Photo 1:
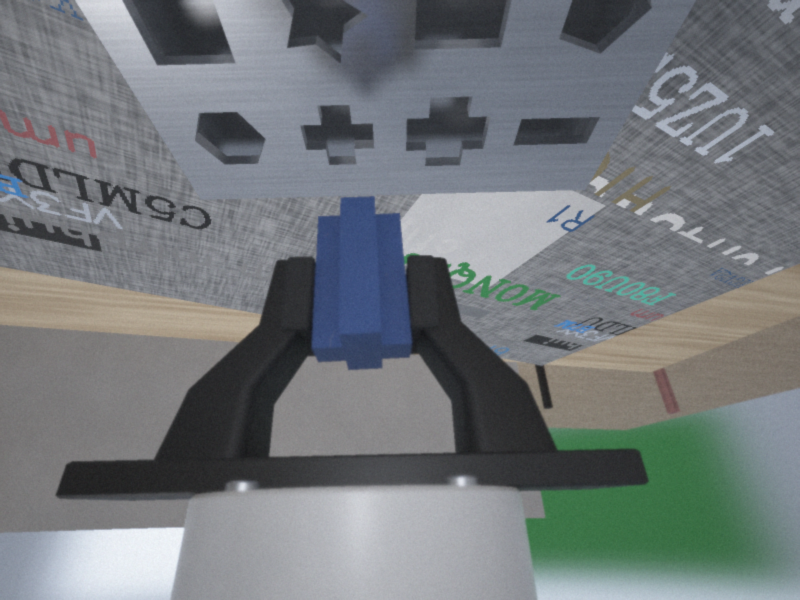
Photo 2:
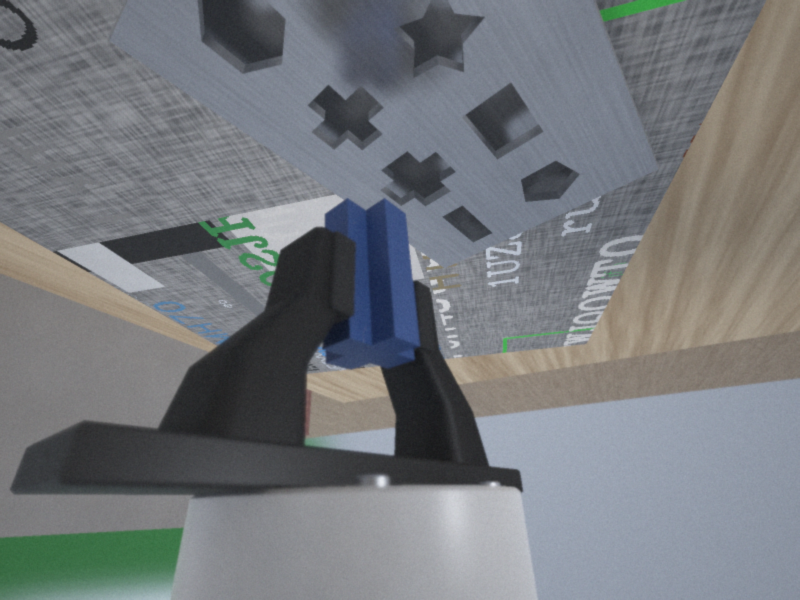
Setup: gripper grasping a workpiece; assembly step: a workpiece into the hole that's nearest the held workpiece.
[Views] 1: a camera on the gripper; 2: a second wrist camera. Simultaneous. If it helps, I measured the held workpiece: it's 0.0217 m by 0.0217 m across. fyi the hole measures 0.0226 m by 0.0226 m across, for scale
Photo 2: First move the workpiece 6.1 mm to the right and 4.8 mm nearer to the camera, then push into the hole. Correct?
Not yet. That move goes the wrong way. Swing the workpiece's back end 2° to the left, pivoting on its tip. Move the workpiece 6.1 mm to the left and 4.8 mm nearer to the camera. Then slide it straight in.
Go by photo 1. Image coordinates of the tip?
(360, 225)
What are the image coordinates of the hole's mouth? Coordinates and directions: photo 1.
(338, 137)
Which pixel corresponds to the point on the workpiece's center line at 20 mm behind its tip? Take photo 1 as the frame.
(361, 287)
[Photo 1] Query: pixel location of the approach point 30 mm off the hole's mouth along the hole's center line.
(333, 208)
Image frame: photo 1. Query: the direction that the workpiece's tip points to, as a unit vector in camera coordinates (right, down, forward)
[-0.06, -0.87, 0.50]
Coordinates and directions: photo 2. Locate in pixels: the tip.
(365, 224)
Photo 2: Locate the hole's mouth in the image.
(346, 120)
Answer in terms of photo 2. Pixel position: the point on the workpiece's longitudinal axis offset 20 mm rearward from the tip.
(368, 288)
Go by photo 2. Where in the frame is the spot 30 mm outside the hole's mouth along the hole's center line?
(343, 193)
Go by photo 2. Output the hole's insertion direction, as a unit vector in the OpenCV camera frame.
[-0.03, -0.88, 0.48]
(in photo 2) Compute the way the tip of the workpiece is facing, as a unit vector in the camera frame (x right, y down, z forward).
[-0.07, -0.88, 0.47]
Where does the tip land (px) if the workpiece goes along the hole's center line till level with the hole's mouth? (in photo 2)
(365, 134)
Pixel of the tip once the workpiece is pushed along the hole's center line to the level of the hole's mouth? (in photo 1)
(362, 135)
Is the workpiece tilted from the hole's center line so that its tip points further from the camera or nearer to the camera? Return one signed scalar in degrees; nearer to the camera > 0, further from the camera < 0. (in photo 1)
-1
